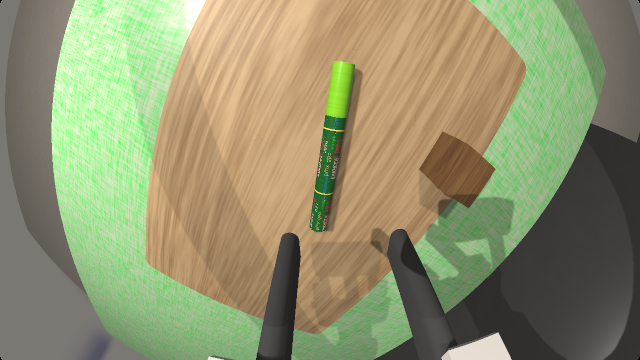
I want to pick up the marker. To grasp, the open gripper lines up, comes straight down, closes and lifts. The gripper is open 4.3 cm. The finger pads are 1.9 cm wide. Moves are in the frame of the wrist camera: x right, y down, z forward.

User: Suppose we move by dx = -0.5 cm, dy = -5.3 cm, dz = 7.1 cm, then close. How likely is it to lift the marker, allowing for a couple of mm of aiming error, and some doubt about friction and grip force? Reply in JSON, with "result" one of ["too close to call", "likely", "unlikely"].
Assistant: {"result": "too close to call"}
